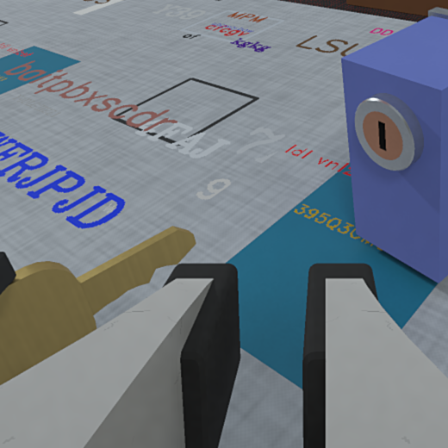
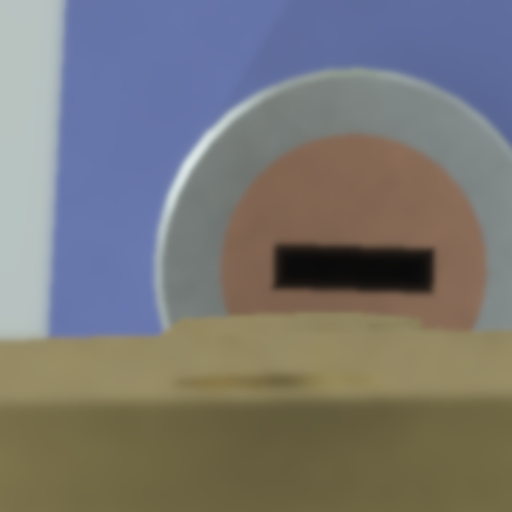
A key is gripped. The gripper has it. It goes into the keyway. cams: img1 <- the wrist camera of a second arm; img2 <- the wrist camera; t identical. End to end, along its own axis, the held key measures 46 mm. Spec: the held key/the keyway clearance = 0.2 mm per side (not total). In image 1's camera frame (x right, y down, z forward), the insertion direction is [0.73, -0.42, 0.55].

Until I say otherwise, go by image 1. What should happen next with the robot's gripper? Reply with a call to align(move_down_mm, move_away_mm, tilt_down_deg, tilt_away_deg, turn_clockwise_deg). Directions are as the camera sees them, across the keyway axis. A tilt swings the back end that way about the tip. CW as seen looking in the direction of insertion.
align(2.7, 1.1, 1, 1, 3)
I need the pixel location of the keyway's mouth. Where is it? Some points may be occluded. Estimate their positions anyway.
[382, 136]
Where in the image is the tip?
[192, 236]
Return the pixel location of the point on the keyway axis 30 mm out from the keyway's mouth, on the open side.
[298, 187]
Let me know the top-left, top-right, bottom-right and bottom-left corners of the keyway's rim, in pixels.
[378, 120], [385, 123], [386, 151], [379, 148]
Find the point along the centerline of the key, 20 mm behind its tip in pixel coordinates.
[102, 288]
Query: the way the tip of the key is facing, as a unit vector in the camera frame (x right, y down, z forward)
[0.73, -0.40, 0.56]
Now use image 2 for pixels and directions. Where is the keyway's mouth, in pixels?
[354, 268]
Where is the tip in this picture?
[313, 346]
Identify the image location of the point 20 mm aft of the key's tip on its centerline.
[301, 388]
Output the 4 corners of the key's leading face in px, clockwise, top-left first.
[275, 313], [351, 312], [351, 379], [275, 380]
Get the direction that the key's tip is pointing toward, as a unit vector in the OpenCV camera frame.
[-0.02, 0.16, 0.99]
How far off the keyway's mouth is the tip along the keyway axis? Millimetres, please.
58.5 mm
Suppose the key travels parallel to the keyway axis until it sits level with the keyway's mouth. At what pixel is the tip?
[302, 284]
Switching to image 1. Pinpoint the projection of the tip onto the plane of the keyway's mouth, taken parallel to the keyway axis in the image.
[379, 126]
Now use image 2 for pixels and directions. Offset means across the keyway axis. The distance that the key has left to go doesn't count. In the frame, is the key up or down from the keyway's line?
It's down from the line in the frame.
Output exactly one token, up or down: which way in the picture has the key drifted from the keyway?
down
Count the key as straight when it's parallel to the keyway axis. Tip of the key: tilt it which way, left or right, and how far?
1.5° to the left
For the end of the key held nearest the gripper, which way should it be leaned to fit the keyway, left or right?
right
